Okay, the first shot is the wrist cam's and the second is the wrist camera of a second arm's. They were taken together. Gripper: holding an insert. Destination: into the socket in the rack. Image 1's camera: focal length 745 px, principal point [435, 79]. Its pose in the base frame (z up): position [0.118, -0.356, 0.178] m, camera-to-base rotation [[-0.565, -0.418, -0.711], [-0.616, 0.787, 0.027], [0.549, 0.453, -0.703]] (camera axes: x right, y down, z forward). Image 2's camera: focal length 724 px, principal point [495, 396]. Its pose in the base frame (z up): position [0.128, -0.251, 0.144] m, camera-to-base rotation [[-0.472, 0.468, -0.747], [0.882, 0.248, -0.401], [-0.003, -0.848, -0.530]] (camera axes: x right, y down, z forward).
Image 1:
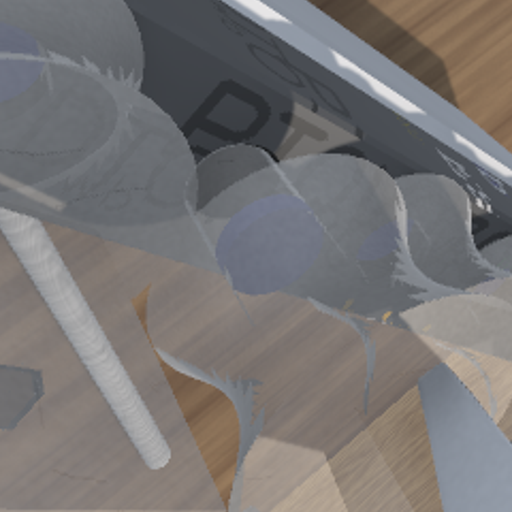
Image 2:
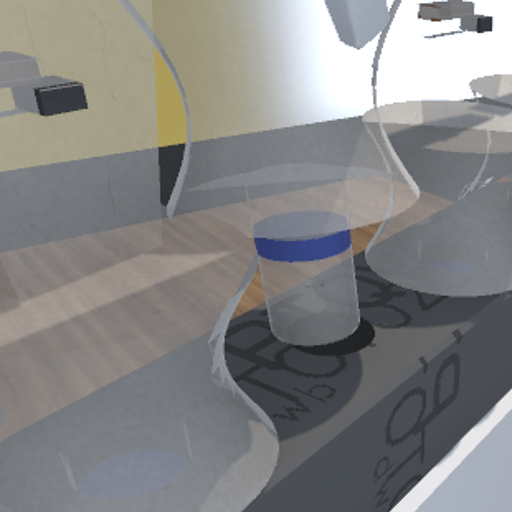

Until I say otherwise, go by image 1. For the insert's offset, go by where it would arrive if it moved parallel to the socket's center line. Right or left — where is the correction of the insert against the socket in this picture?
Right

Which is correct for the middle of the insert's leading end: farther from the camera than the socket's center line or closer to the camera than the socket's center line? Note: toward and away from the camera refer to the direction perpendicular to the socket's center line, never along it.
Closer

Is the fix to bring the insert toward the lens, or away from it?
Away from the lens, 2.5 mm.

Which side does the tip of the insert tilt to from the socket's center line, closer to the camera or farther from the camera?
Farther

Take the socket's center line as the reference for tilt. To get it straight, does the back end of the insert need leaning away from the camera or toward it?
Away from the camera

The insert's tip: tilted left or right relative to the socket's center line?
Left
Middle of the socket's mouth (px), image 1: [236, 182]
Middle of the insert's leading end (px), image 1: [230, 182]
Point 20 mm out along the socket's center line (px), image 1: [282, 279]
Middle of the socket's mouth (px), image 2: [331, 333]
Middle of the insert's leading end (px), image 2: [316, 326]
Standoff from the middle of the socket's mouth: 0.22 cm
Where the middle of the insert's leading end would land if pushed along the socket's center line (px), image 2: [317, 338]
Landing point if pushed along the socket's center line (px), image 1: [225, 173]
